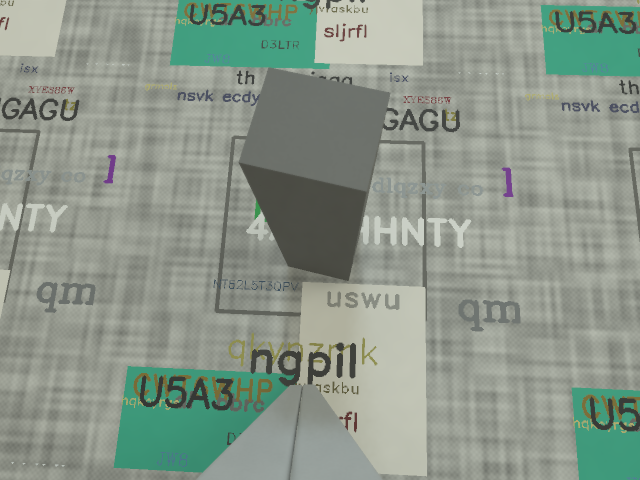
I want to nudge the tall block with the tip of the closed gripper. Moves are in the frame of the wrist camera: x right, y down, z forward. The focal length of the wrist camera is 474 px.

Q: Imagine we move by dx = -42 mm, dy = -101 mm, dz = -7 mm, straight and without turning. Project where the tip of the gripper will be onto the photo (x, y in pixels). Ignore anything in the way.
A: (171, 93)

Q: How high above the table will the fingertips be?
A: 43 mm

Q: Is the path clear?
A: No.

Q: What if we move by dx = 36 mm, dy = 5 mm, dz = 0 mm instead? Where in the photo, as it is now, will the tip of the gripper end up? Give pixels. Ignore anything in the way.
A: (412, 415)

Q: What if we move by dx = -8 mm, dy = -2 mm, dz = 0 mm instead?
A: (278, 396)
